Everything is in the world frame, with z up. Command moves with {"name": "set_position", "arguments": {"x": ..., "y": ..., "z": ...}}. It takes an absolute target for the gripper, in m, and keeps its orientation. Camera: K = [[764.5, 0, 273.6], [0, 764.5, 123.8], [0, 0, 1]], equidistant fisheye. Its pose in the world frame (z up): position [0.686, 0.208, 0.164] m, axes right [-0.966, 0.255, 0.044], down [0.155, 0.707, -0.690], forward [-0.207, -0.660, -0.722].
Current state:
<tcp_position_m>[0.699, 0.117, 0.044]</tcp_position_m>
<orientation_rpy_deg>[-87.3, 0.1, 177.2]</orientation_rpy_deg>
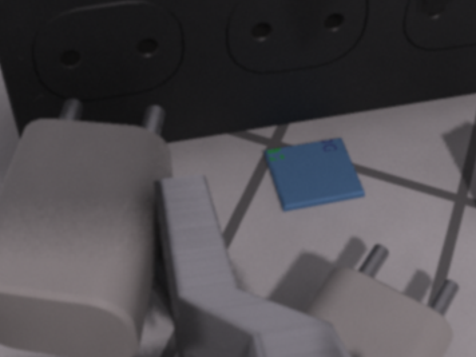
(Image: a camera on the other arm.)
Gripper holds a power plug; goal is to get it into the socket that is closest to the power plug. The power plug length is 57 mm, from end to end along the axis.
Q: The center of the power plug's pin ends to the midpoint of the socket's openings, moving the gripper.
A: {"name": "set_position", "arguments": {"x": 0.698, "y": 0.099, "z": 0.045}}
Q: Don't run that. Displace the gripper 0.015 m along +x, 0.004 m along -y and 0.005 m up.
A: {"name": "set_position", "arguments": {"x": 0.714, "y": 0.113, "z": 0.049}}
